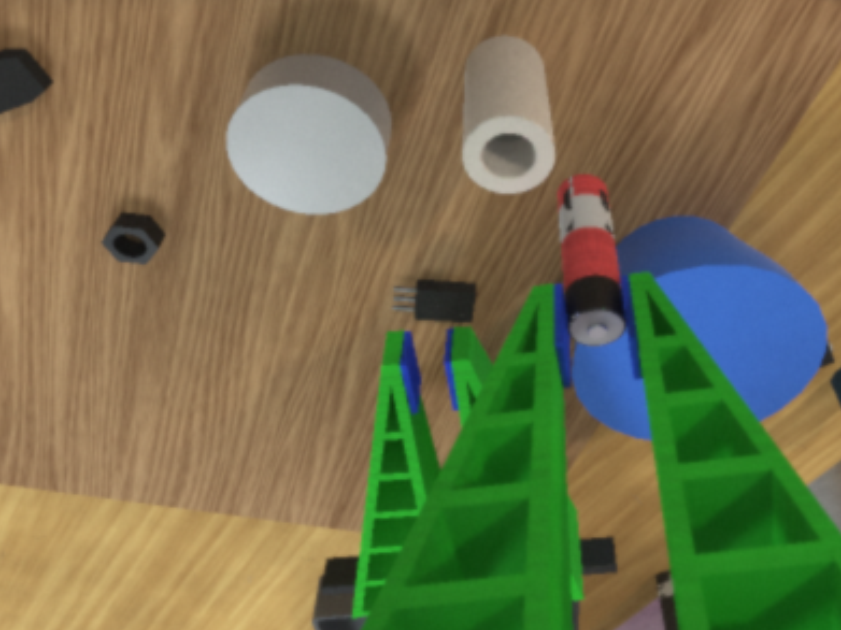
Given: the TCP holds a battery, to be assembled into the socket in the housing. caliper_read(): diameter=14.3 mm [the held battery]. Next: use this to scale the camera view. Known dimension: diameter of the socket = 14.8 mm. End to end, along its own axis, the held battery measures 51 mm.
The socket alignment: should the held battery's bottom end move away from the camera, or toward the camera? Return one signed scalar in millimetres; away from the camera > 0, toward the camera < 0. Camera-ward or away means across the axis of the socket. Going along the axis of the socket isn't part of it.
-14
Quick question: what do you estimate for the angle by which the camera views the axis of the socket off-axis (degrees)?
33
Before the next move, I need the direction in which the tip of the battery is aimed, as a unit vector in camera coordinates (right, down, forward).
[-0.07, -0.67, 0.74]
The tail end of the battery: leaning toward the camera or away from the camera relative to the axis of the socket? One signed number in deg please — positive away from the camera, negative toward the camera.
5
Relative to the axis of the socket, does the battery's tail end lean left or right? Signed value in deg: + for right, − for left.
-2
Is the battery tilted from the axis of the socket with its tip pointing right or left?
Right
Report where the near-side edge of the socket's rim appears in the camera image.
[505, 134]
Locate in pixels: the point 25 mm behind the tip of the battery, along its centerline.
[589, 254]
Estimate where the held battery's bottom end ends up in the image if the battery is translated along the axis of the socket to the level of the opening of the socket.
[581, 188]
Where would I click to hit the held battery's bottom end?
[582, 192]
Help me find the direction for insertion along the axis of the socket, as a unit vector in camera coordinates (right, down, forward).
[-0.10, -0.60, 0.79]
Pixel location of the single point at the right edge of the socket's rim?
[535, 153]
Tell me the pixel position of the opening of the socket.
[509, 156]
